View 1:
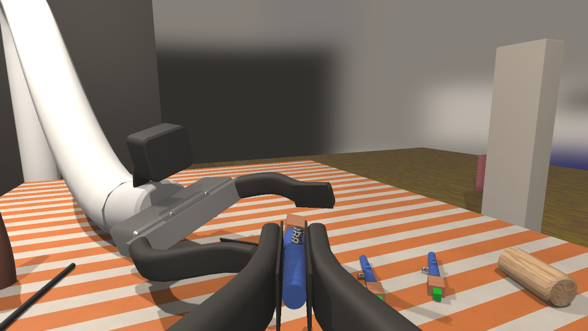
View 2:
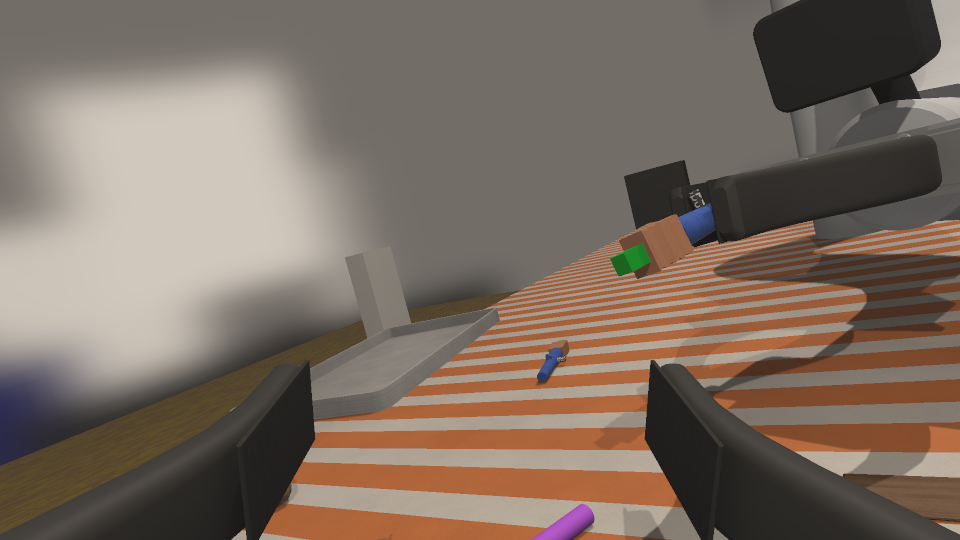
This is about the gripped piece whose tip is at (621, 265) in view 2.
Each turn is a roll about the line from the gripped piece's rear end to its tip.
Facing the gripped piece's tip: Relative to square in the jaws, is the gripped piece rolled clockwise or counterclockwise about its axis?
counterclockwise

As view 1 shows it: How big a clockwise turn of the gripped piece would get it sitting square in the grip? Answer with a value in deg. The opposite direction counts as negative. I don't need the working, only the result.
-11
